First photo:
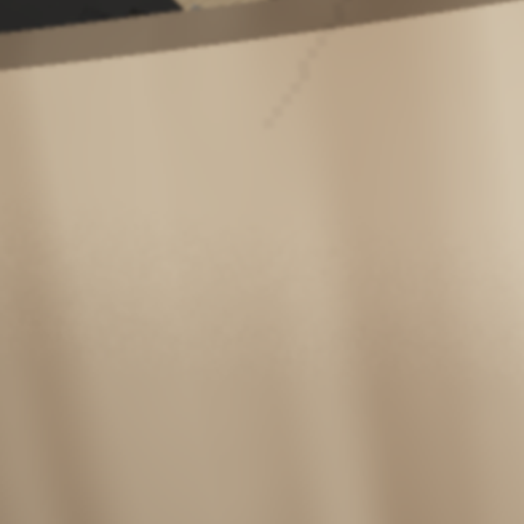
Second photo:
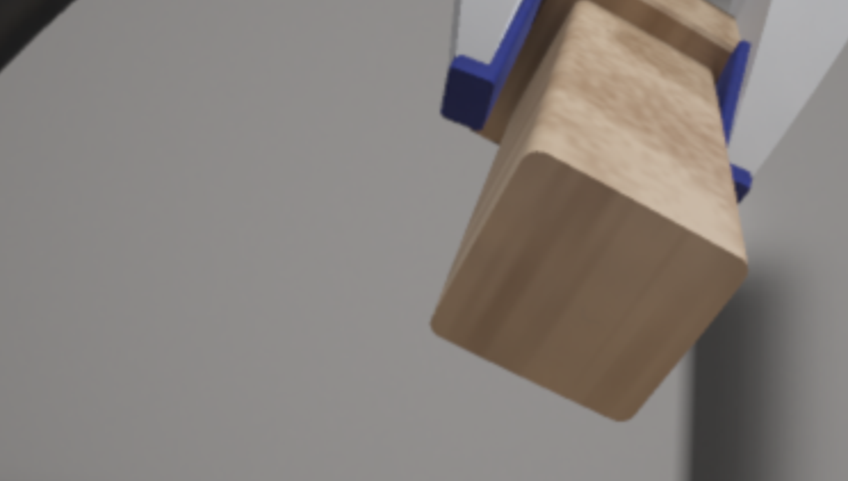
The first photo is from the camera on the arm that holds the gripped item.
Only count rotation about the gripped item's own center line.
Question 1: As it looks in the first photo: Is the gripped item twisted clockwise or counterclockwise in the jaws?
counterclockwise
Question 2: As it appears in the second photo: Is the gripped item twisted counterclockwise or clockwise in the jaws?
clockwise
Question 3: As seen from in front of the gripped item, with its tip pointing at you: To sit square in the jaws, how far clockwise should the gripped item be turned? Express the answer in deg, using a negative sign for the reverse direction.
-8
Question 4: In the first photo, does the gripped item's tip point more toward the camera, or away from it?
away
